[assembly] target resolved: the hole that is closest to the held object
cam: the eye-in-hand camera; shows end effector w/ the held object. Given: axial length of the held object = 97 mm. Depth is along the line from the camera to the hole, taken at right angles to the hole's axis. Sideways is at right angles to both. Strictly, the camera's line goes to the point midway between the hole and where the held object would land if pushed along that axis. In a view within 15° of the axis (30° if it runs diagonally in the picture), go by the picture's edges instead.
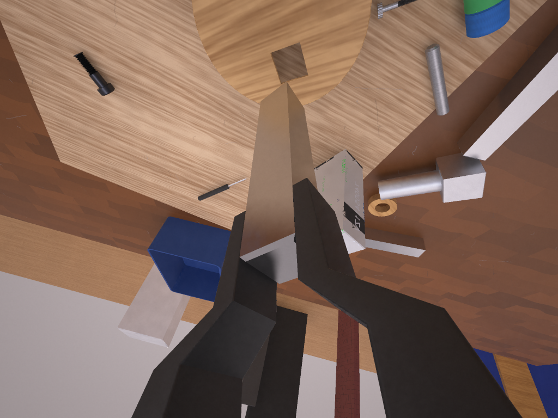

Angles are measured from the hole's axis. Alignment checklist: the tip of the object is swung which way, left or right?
left

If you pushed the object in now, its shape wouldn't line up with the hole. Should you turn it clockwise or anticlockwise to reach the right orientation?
Turn it clockwise.

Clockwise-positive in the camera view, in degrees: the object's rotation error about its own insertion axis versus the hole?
-16°

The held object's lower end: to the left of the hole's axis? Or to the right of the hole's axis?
Right

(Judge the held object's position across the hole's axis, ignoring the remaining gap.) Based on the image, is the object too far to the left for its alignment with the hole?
No

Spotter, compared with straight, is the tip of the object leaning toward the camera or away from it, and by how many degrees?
Away from the camera, 8°

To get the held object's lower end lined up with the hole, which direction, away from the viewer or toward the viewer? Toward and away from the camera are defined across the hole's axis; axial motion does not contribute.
Toward

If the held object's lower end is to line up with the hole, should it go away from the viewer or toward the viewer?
Toward

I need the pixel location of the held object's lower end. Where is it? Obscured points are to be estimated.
(282, 103)

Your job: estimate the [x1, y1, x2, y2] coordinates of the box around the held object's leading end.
[263, 84, 301, 121]

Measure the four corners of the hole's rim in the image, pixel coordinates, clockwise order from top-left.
(270, 52), (299, 42), (308, 75), (280, 84)

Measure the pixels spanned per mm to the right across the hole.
1.7

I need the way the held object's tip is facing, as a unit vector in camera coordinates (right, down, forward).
[0.00, -0.72, 0.70]

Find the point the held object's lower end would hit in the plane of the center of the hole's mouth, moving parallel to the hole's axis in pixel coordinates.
(293, 74)
